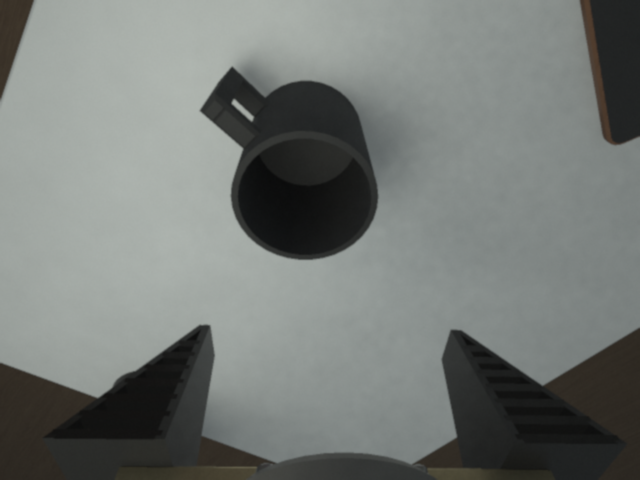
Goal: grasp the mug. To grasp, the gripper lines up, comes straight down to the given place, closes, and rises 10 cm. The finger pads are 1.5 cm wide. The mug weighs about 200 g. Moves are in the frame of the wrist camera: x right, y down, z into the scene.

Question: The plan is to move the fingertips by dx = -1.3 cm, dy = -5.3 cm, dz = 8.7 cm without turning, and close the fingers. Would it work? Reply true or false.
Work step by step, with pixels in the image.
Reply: Open fingertips: (228, 205) and (375, 209)
Their height above the table: 7.2 cm
Way in: clear.
The fingers overlap it by 1.4 cm from their tips.
Width at the pads: 7.3 cm
Once gripped, the pads press on it head-on.
Weight: about 200 g
Center of mass: (298, 154), 1.7 cm horizontally from the middle of where it's gripped
The pads can hold that.
Answer: true
